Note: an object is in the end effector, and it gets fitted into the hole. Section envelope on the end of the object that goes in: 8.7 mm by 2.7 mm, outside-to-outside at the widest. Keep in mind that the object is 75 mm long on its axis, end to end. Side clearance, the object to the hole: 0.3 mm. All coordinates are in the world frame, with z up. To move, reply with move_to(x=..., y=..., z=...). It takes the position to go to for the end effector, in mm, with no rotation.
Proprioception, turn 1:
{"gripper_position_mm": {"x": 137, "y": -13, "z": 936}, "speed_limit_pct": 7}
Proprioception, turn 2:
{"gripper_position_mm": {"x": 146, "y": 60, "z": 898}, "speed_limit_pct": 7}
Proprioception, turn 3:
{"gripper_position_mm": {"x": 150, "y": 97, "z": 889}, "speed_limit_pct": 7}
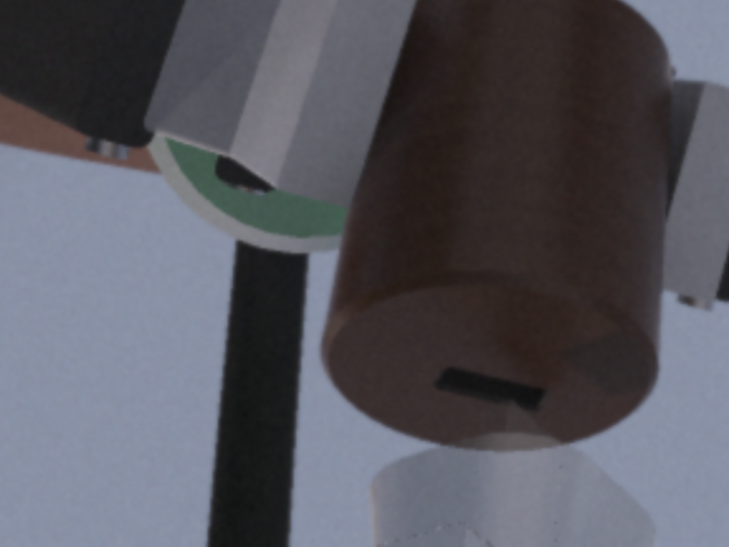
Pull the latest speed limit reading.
7%
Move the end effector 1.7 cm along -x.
move_to(x=133, y=97, z=889)
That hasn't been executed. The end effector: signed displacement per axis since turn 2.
{"x": 4, "y": 37, "z": -9}
